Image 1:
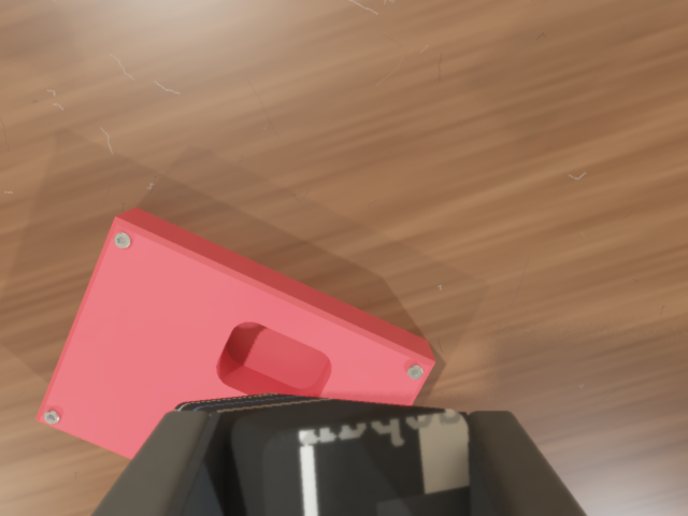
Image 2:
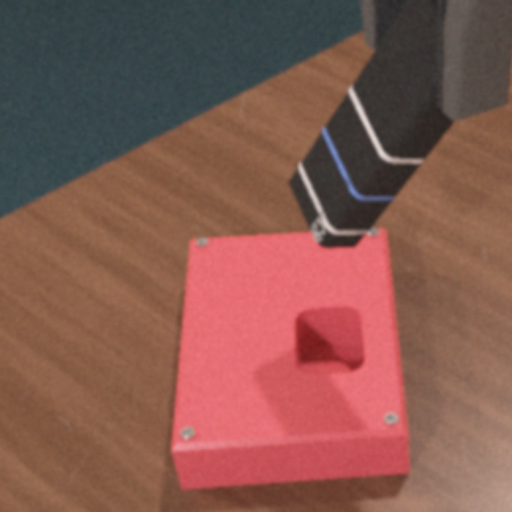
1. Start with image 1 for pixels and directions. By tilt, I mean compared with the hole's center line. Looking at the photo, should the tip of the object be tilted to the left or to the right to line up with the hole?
To the right.
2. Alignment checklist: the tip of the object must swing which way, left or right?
right
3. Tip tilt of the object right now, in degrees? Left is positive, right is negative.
+15°
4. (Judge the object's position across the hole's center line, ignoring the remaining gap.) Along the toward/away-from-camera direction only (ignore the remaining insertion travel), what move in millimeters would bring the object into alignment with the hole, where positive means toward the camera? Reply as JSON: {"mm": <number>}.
{"mm": -2.9}
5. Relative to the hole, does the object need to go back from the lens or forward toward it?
Back from the lens, 2.9 mm.
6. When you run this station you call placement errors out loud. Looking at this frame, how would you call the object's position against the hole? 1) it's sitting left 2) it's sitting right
1
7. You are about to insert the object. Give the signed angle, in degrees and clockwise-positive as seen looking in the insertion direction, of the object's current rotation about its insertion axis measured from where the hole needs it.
-26°
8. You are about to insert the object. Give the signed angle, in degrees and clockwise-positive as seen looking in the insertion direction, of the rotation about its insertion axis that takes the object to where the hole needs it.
+26°
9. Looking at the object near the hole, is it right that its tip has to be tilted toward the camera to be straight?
Yes
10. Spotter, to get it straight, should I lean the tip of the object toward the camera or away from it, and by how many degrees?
Toward the camera, 30°
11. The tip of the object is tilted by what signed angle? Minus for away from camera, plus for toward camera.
-30°
